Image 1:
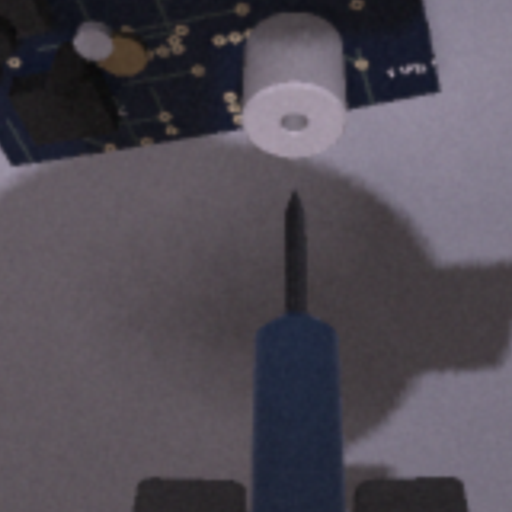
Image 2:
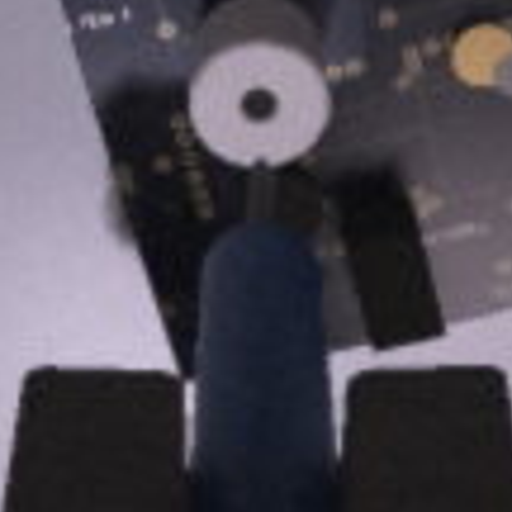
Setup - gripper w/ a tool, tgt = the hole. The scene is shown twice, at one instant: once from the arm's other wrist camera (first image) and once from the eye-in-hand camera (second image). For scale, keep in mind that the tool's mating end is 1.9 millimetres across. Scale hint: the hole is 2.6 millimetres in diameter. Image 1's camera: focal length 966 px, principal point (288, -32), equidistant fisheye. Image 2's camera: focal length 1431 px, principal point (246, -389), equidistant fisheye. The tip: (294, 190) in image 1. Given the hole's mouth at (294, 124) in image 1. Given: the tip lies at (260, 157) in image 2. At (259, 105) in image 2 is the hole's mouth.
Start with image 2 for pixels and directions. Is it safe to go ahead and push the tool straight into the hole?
Yes. It's lined up and straight, so push it straight in.
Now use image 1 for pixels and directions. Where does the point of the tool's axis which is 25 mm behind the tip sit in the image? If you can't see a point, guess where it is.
(297, 438)
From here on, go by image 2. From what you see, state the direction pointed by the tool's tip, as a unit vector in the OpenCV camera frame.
[0.00, -0.05, 1.00]
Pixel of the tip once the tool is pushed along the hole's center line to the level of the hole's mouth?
(259, 108)
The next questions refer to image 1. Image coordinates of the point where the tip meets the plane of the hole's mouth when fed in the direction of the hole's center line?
(294, 122)
